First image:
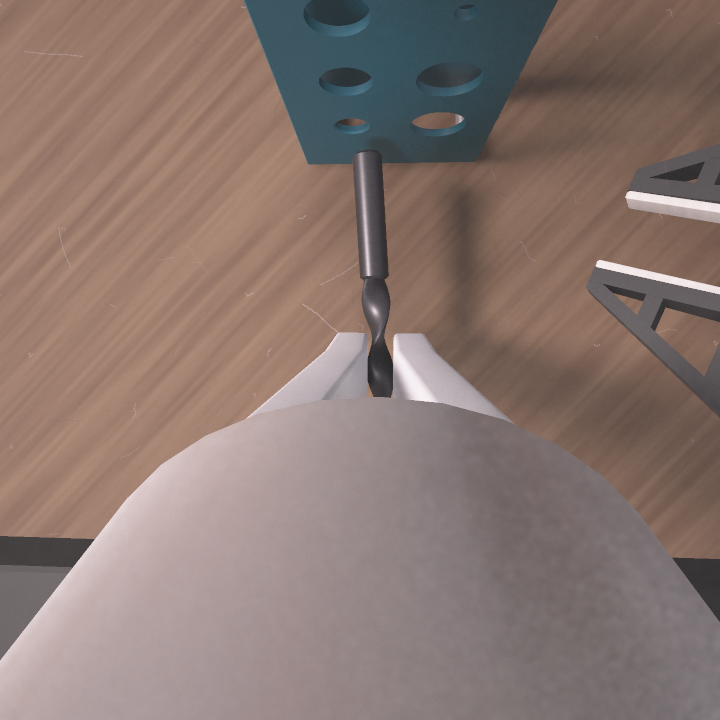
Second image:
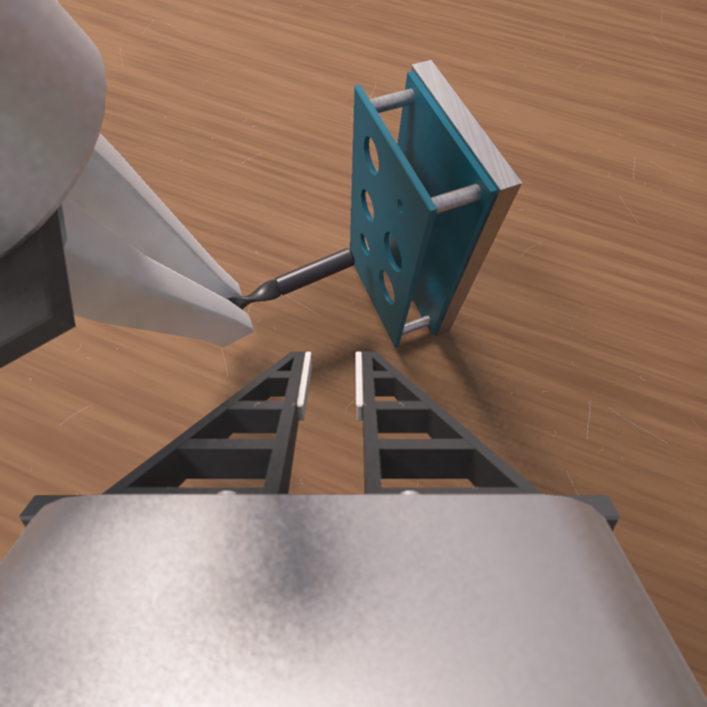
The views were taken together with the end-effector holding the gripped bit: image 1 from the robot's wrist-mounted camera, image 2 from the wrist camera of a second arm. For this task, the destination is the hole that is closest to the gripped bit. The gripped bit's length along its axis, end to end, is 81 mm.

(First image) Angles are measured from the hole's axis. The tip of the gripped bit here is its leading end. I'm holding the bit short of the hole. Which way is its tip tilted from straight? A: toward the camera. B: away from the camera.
A
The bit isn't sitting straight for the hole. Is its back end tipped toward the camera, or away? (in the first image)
Away
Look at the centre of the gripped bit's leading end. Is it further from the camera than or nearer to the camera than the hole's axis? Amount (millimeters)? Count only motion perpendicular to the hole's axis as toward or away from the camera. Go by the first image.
1 mm nearer
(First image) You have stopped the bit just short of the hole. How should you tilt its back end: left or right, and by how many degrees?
Left, 4°
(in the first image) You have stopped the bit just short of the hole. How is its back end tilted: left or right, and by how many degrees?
Right, 4°
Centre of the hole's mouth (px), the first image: (351, 126)
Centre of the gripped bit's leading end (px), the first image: (366, 153)
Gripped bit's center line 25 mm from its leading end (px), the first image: (372, 240)
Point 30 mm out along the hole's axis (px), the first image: (351, 229)
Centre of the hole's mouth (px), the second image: (364, 244)
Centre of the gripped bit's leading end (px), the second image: (351, 256)
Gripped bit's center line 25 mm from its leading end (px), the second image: (301, 277)
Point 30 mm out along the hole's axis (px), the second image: (303, 263)
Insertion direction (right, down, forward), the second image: [0.92, -0.34, 0.18]
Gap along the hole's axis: 8 mm
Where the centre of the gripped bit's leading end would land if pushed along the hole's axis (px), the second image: (368, 250)
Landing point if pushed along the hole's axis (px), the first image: (366, 125)
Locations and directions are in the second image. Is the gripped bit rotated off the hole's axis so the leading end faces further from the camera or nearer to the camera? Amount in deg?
1° nearer
